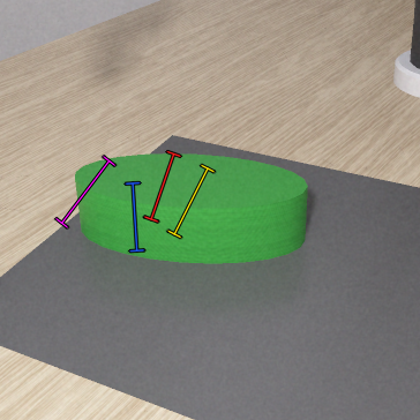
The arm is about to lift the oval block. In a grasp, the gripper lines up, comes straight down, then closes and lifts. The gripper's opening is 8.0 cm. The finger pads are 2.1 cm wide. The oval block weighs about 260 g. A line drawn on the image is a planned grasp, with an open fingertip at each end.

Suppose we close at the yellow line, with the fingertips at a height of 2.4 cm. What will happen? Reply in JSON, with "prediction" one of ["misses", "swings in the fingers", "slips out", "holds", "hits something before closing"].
{"prediction": "holds"}
